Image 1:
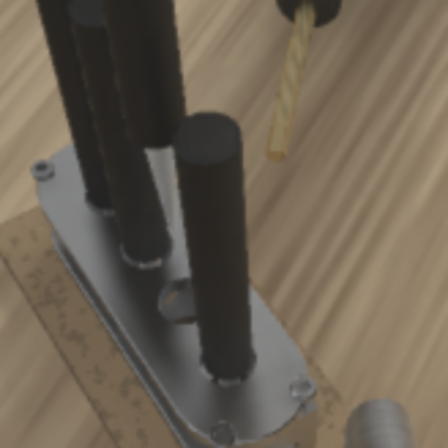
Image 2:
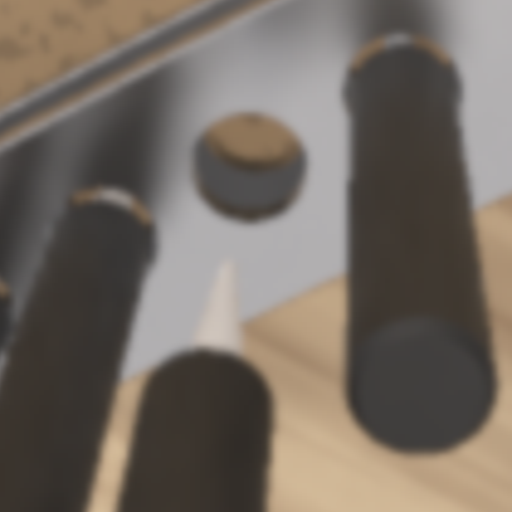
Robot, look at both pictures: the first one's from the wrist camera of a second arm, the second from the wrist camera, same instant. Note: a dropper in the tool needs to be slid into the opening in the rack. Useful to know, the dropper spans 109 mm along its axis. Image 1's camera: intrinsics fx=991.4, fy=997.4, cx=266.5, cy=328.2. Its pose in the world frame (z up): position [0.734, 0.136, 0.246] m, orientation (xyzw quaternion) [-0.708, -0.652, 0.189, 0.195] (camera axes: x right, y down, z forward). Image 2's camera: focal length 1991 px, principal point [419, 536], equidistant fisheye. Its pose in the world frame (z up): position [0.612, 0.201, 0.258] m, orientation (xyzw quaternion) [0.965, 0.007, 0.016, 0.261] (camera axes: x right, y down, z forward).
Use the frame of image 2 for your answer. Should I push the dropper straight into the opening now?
Yes. It's lined up and straight, so guide it straight in.
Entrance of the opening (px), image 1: [185, 301]
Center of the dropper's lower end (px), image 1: [173, 229]
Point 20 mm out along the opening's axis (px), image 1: [178, 253]
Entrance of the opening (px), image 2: [249, 168]
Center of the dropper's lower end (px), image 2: [228, 265]
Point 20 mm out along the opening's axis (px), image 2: [239, 232]
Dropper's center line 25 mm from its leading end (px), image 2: [212, 371]
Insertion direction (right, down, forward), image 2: [-0.03, -0.50, 0.86]
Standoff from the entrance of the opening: 28.1 mm
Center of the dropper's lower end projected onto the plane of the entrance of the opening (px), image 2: [243, 172]
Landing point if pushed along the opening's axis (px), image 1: [183, 299]
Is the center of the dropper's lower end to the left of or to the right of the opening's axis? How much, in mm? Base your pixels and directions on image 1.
0.4 mm left
